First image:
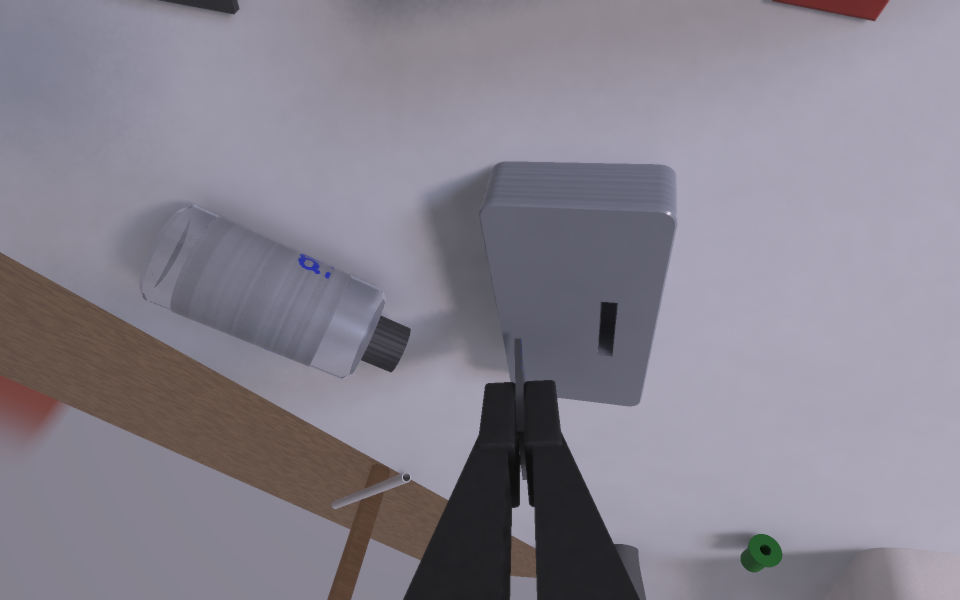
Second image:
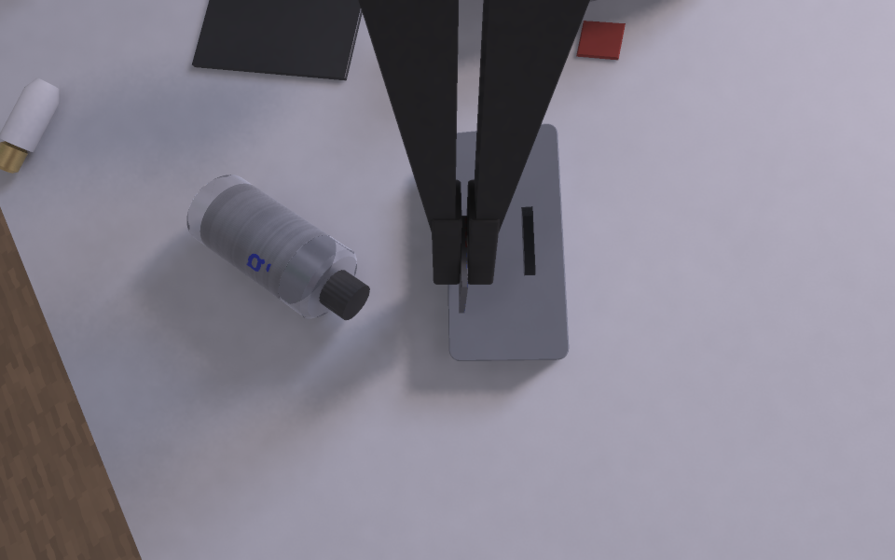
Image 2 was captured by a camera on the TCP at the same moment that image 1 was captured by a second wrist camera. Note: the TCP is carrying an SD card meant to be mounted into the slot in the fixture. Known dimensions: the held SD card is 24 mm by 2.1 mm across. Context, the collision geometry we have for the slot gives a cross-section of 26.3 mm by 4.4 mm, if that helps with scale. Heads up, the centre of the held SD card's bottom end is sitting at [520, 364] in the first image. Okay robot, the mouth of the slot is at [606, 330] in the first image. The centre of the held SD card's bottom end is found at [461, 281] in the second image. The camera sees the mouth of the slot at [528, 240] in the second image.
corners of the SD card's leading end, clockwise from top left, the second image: [458, 251], [463, 251], [464, 313], [458, 313]
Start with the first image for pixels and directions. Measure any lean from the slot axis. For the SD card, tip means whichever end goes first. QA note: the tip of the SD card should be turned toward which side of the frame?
Right
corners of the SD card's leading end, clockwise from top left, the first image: [514, 338], [521, 337], [526, 388], [519, 388]
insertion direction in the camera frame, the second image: [0.20, 0.15, 0.97]
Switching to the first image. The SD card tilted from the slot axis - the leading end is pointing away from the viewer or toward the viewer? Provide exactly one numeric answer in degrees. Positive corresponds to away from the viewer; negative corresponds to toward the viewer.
10
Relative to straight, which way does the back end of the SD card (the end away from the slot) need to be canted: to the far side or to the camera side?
Far side
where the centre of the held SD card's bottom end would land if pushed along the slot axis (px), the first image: [523, 350]
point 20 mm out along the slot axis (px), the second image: [525, 227]
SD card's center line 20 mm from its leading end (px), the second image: [463, 263]
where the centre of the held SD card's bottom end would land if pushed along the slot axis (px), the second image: [463, 283]
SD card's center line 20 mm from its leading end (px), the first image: [522, 419]
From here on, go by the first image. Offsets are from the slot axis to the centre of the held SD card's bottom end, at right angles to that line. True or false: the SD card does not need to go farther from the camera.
True
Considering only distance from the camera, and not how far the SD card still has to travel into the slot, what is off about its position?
It is too far from the camera
